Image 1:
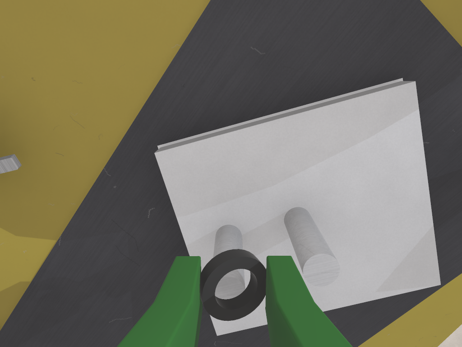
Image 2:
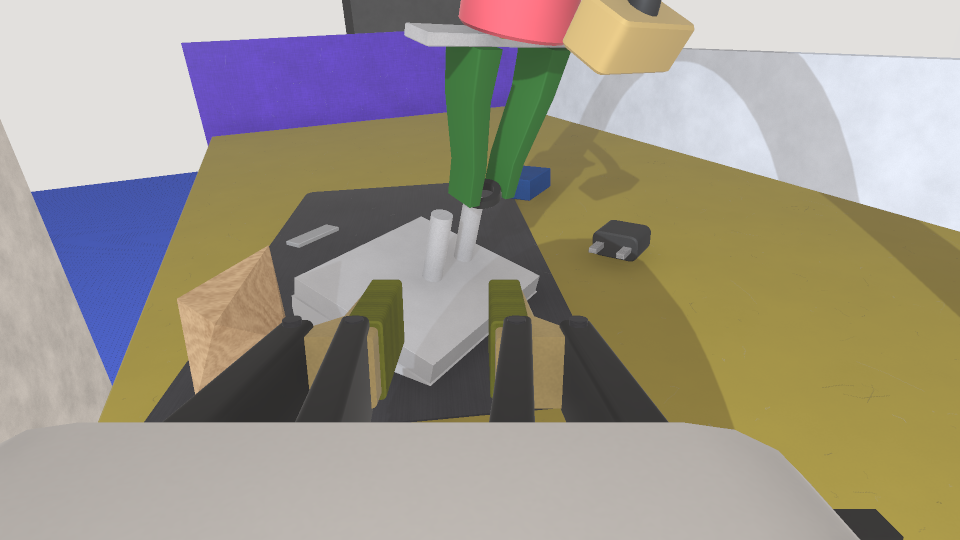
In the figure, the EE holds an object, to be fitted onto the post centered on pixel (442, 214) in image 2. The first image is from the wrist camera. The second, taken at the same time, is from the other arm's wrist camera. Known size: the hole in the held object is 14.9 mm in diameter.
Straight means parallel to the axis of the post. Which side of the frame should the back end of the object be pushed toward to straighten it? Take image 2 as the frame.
Right
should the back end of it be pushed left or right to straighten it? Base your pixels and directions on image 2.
right
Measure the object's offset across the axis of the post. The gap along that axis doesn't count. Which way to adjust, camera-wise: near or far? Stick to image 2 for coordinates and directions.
Near.
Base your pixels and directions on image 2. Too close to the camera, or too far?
Too far.
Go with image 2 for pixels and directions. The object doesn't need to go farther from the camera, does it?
No, it doesn't.
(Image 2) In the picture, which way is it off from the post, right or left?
right
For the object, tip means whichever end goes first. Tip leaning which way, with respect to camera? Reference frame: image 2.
Away from the camera.
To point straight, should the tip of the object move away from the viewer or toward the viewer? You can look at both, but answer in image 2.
toward
